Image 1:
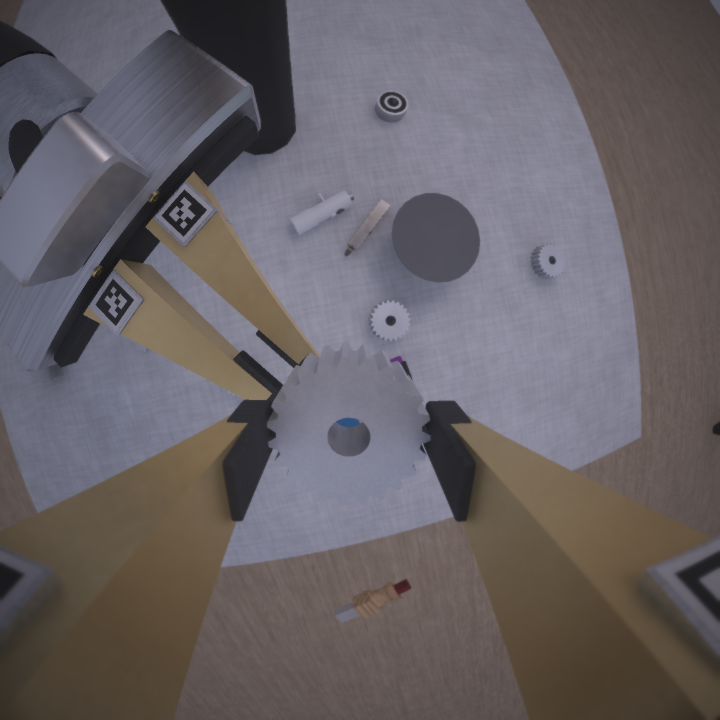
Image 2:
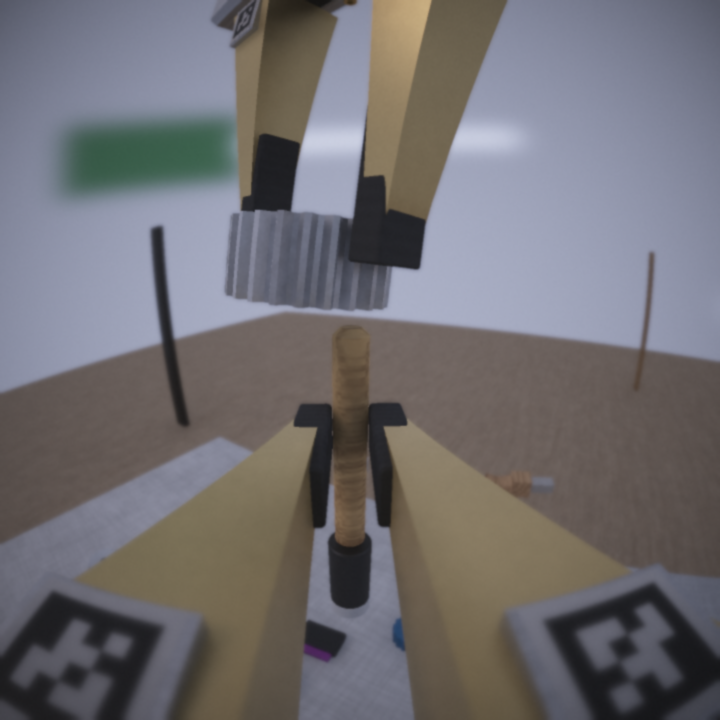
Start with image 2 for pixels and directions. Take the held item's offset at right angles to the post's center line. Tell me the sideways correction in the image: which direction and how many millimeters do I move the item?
Right, 11 mm

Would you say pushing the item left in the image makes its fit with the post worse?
Yes

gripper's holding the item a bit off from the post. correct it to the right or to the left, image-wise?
to the right

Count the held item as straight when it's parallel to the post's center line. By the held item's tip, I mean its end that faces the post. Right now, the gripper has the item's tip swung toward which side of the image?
Left

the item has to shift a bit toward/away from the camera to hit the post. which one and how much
toward, 3 mm

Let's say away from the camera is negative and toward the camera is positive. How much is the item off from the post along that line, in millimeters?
-3 mm

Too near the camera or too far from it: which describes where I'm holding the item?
Too far from it.
